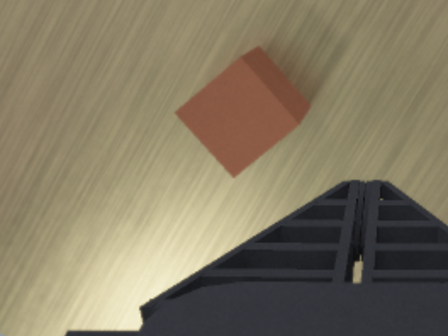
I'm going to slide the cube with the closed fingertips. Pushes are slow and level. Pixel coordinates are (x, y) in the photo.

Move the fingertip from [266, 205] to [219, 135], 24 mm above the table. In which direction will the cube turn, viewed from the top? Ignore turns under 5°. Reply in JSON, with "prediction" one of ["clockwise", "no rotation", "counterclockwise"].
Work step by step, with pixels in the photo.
In the photo, it goes mostly up.
The center of mass is at [246, 109]. Projected to the push's height, it's at [243, 112].
The push's line passes left of the center of mass.
Pushing up, left of the center of mass, turns it clockwise.
Answer: {"prediction": "clockwise"}
